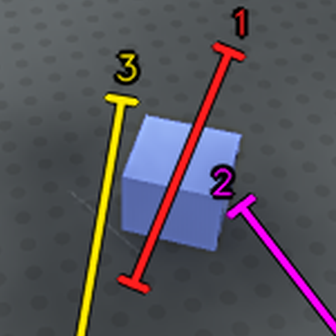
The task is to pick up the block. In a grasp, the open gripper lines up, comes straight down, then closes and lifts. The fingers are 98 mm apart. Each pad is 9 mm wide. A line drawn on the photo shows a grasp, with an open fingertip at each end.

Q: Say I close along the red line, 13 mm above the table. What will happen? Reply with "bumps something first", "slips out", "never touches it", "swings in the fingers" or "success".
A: success
